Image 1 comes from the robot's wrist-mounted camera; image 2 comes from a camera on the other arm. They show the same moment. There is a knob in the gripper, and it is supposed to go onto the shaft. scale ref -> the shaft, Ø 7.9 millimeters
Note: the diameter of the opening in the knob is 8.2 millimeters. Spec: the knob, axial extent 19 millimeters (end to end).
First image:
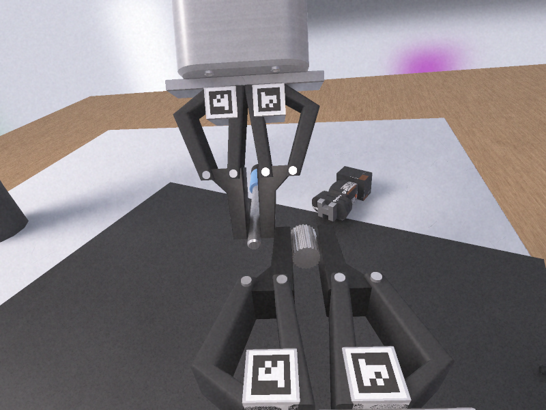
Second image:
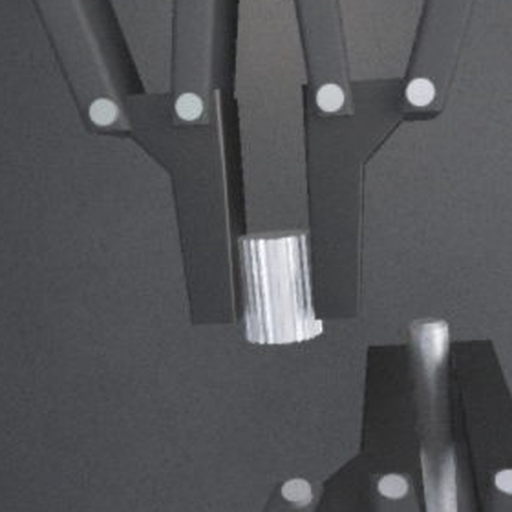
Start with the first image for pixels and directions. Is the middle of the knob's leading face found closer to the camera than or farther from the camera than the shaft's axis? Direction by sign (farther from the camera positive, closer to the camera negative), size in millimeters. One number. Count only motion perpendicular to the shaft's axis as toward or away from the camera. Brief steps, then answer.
The first image: leading end at (302, 234), shaft at (254, 245)
The second image: leading end at (283, 333), shaft at (427, 320)
Let g be the gap along the axis, d the offset away from the first image's camera, and s the offset to the right in the first image
s ≈ 27.5 mm
In the first image it looks -7.6 mm out along the axis: 0.67 g + 0.74 d - 0.09 s = -7.6
In the second image it looks -1.3 mm out along the axis: 0.98 g + 0.21 d - 0.01 s = -1.3
Solving: g = 0.5 mm, d = -7.4 mm
Final answer: -7.4
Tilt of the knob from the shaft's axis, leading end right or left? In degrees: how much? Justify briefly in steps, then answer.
Leading end at (302, 234)
10 mm back along its center line: (304, 246)
If it were straight, that would be at (304, 246)
The difference has a component of 0.3 px right
At about 1.9 px/mm, that's 0.3 / 1.9 = 0.2 mm
Its back end leans asin(0.2 / 10) = 1° that way, so its leading end points left
Final answer: left, 1 degree
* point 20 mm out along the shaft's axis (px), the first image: (252, 271)
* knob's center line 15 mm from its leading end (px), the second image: (276, 256)
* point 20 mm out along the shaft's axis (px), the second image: (422, 218)
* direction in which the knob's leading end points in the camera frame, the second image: [0.09, 0.98, 0.17]
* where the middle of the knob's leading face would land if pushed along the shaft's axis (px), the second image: (284, 335)
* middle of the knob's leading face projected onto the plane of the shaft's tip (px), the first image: (302, 234)
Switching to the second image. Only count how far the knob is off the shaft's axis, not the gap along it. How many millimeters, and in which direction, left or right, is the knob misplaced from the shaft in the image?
27.8 mm, left
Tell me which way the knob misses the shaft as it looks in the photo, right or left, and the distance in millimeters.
Left, 27.8 millimeters
